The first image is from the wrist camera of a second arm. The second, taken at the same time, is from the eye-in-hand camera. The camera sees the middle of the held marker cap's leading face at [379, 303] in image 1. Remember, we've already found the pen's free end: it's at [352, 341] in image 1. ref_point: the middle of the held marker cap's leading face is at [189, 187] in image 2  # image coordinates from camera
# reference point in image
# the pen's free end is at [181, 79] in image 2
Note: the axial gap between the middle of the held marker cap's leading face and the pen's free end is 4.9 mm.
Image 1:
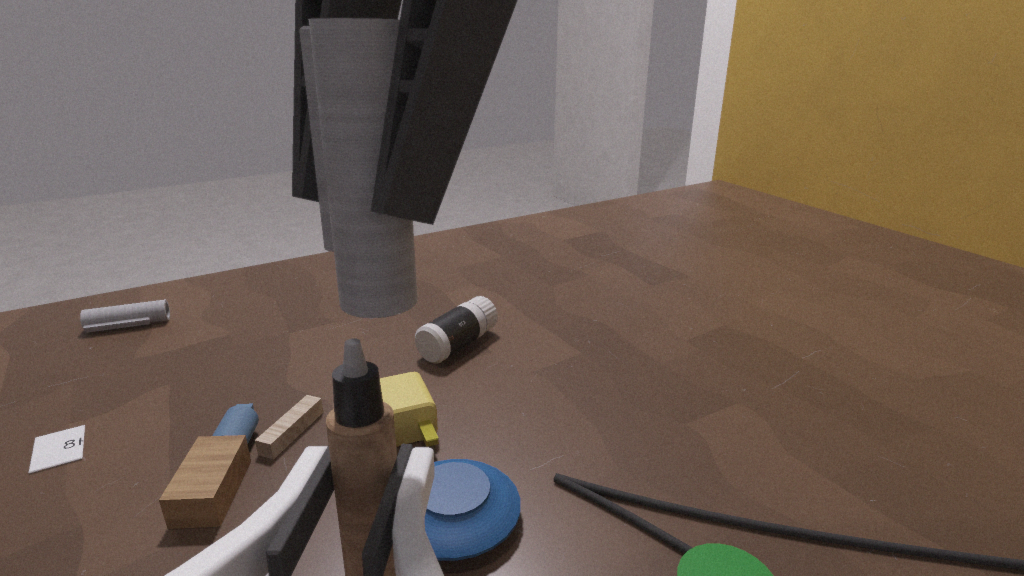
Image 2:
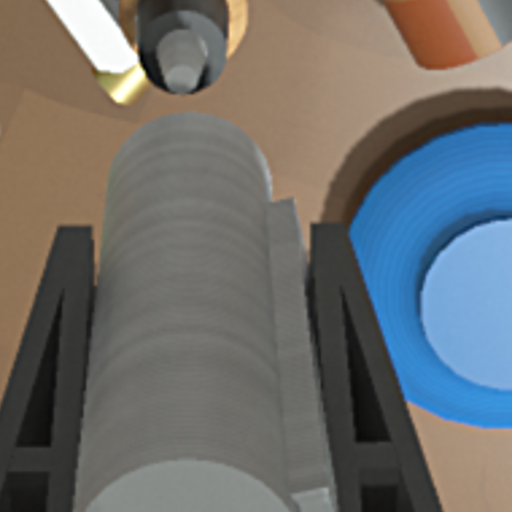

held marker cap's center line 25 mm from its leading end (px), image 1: [368, 179]
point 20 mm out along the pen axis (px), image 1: [342, 242]
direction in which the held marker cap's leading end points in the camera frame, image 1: [0.00, 0.93, 0.37]
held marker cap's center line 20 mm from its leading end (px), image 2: [188, 300]
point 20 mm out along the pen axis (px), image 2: [180, 177]
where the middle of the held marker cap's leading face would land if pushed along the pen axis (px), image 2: [189, 163]
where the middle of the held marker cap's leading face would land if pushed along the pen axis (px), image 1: [381, 325]
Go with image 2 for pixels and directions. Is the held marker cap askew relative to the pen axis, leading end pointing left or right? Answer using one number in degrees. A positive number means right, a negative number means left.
0
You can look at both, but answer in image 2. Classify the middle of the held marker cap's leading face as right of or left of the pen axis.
right
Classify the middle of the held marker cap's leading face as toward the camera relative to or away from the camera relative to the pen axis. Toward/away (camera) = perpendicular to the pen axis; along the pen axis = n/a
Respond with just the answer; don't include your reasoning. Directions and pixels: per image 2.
away
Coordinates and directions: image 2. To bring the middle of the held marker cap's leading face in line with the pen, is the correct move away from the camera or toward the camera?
toward
